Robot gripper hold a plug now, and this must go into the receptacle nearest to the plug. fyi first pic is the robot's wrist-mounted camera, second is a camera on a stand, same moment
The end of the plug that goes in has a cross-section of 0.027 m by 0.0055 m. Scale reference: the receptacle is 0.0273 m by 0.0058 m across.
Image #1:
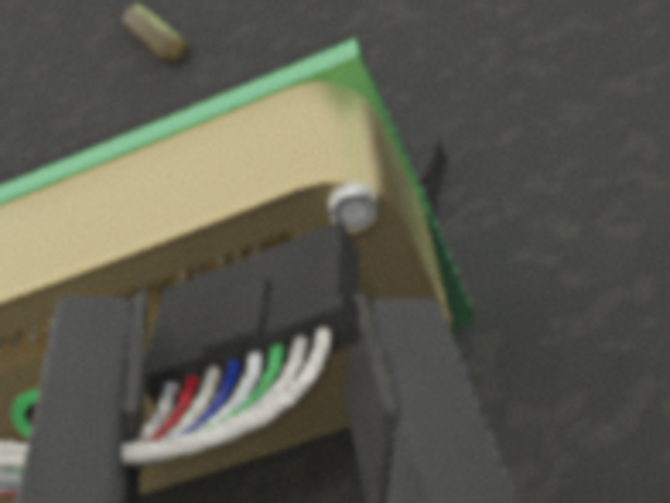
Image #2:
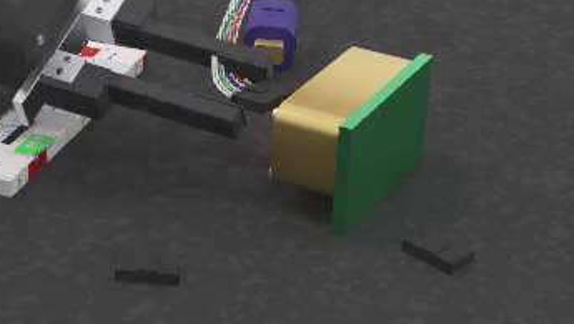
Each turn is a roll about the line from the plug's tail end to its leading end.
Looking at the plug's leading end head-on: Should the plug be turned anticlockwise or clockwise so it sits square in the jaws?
anticlockwise
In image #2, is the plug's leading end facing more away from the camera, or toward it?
toward
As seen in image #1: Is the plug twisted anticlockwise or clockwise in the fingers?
anticlockwise
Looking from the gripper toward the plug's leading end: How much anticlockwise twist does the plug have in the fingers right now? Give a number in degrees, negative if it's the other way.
32
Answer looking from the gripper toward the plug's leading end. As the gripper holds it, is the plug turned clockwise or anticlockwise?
anticlockwise
